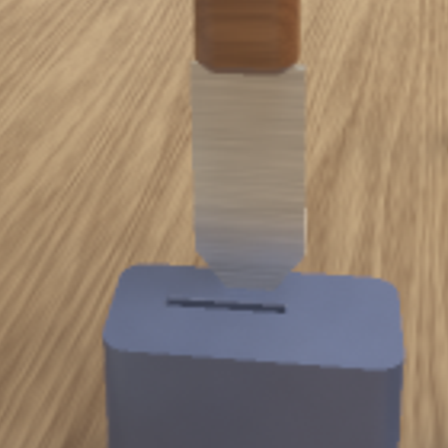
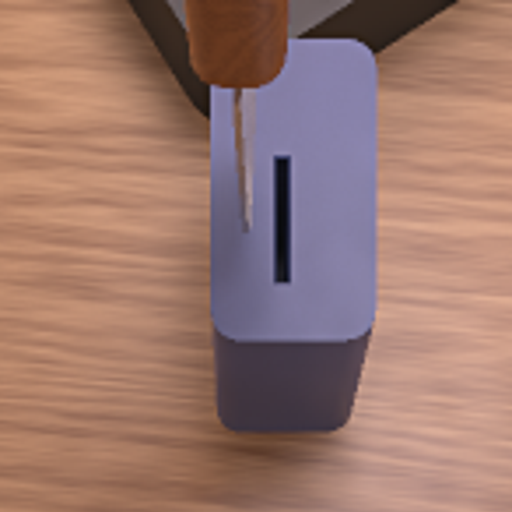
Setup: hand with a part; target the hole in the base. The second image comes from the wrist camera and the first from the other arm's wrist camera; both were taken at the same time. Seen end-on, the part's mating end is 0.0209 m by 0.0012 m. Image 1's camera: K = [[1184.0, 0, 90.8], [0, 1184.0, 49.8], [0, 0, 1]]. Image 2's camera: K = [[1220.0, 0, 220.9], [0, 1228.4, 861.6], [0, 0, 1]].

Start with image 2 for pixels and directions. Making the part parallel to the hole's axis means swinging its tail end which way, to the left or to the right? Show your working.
Tip at [250, 196]
50 mm back along its center line: [239, 11]
If it were straight, that would be at [252, 4]
The difference has a component of 12.7 px to the left
At about 7.12 px/mm, that's 12.7 / 7.12 = 1.8 mm
Its tail end leans asin(1.8 / 50) = 2° that way, so its tip points to the right
=> Right
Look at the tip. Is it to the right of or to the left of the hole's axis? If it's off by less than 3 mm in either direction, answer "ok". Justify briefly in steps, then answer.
Tip at [250, 196], hole at [282, 219]
Gap along the axis ≈ 0.2 mm
Pushed straight in, it lands at [250, 196]
Its miss has a component of 32.8 px to the left
Scale that way ≈ 5.51 px/mm
Offset = 32.8 / 5.51 = 6.0 mm
=> Left
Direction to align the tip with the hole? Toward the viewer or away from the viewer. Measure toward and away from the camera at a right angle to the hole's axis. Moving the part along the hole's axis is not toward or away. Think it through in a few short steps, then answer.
Image 2: tip at [250, 196], hole at [282, 219]
Image 1: tip at [249, 288], hole at [225, 304]
Let g be the gap along the axis, d the offset away from image 2's camera, and s the offset to the right in image 2
s ≈ -6.0 mm
In image 2 it looks 3.5 mm out along the axis: 0.46 g + 0.89 d + 0.02 s = 3.5
In image 1 it looks 3.2 mm out along the axis: 0.84 g - 0.06 d - 0.54 s = 3.2
Solving: g = 0.2 mm, d = 3.9 mm
=> Toward
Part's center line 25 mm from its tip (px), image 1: [248, 170]
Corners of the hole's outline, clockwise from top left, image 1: [168, 297], [285, 304], [284, 312], [166, 304]
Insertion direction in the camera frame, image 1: [0.04, 0.93, 0.36]
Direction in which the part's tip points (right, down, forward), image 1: [0.05, 0.95, 0.32]
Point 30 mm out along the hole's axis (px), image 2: [288, 120]
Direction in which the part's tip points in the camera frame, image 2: [0.05, -0.02, 1.00]
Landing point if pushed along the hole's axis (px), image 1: [249, 289]
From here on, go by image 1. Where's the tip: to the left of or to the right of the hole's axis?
Right
